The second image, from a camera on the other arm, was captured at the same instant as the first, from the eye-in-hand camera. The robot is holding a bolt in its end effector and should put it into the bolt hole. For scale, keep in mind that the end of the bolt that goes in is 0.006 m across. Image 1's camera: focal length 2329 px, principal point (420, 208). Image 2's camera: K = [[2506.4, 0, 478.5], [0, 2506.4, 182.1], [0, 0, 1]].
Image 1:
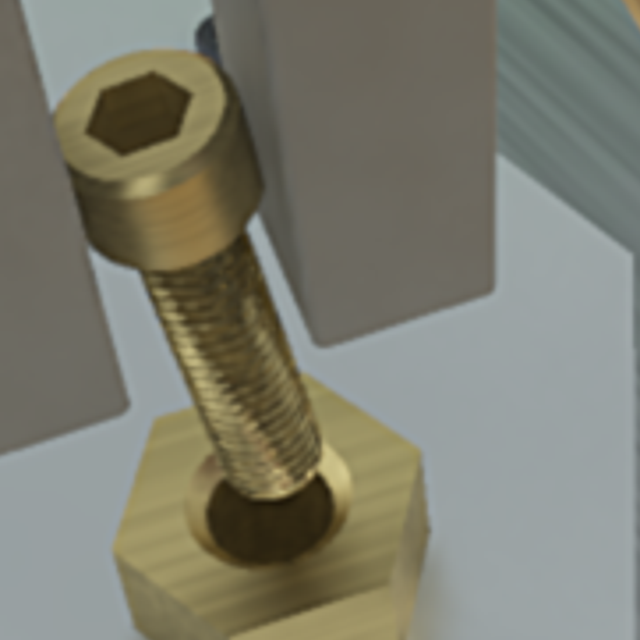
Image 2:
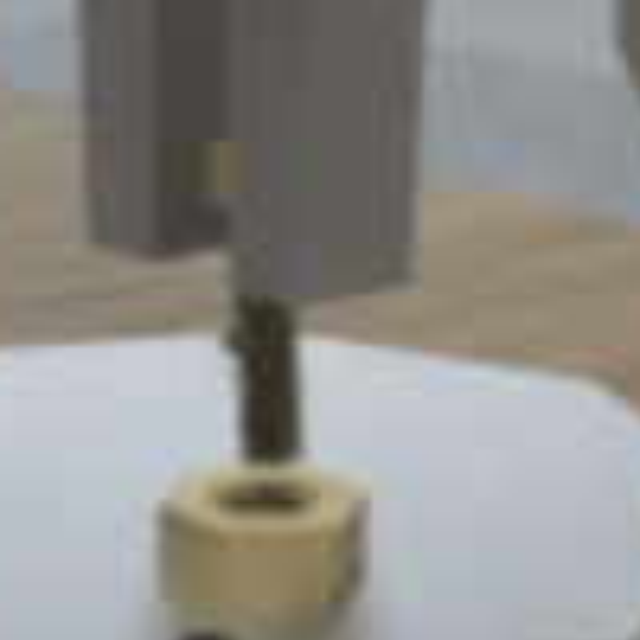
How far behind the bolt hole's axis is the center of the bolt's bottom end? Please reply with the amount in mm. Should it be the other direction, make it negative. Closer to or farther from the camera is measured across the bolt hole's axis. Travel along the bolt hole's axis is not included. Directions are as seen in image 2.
-0.6
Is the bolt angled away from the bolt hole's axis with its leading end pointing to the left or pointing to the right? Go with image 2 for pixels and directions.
Right
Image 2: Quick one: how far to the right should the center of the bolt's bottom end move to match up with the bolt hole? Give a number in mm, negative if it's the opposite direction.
-0.5
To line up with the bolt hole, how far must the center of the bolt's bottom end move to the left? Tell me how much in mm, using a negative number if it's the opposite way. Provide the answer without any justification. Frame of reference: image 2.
0.5
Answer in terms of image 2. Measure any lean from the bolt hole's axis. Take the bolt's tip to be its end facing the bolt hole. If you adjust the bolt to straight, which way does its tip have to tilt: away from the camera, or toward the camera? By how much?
Away from the camera, 5 degrees
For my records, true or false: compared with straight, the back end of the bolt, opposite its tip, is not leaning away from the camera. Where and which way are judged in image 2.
False
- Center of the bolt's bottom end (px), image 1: (273, 455)
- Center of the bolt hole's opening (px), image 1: (268, 498)
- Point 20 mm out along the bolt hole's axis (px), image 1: (221, 266)
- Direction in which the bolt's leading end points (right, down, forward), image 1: [0.17, 0.63, 0.75]
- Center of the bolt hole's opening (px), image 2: (264, 497)
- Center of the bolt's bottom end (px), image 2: (272, 459)
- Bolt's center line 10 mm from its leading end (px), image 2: (266, 343)
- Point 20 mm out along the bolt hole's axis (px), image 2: (270, 270)
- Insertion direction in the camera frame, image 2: [-0.04, 0.98, 0.22]
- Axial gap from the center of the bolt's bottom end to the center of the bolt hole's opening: 3.6 mm
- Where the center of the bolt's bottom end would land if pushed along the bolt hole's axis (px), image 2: (271, 499)
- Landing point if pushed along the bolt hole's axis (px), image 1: (280, 493)
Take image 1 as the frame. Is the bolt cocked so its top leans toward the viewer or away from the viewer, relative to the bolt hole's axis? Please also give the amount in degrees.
Toward, 1 degree
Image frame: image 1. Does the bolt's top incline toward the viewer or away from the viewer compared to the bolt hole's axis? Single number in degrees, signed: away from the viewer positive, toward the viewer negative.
-1
